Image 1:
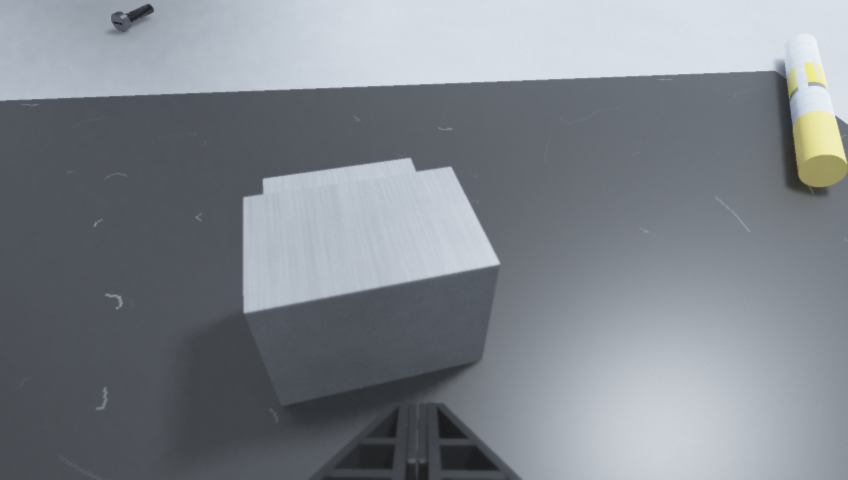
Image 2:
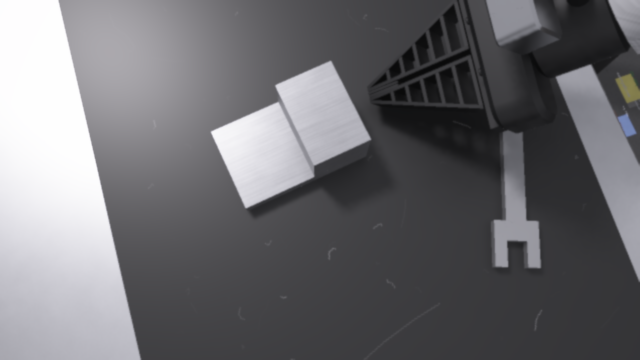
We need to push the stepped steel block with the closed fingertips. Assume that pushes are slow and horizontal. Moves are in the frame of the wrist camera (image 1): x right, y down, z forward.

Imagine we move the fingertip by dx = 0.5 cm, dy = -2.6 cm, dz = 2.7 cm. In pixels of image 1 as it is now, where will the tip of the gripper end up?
(435, 306)

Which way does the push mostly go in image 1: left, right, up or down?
up

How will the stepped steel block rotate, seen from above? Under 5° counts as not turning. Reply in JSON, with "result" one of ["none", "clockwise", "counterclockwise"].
{"result": "counterclockwise"}

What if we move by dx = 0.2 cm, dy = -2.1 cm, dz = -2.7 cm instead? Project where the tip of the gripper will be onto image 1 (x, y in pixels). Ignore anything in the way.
(425, 374)

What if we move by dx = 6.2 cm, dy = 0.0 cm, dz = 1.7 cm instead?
(640, 405)

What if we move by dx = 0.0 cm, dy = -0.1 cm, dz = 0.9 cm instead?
(418, 414)

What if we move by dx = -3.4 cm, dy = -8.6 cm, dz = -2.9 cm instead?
(228, 25)

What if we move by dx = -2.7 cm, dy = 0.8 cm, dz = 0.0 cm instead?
(308, 461)
